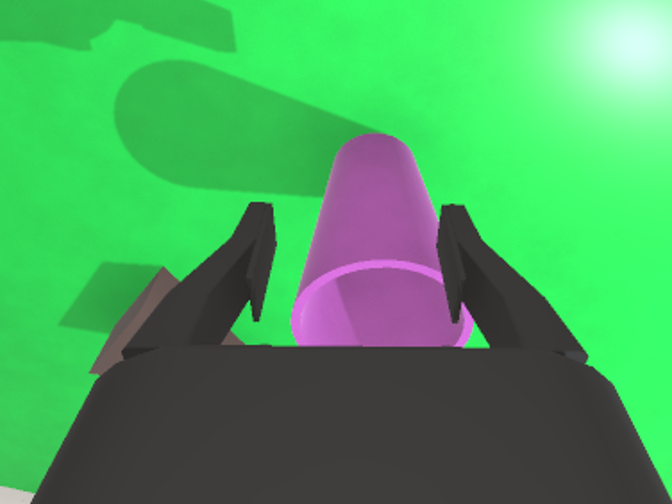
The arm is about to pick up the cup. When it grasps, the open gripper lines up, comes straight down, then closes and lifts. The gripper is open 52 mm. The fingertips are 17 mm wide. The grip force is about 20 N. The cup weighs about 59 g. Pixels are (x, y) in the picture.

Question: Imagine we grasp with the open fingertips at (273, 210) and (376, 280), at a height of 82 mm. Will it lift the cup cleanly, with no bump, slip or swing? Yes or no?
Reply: Yes
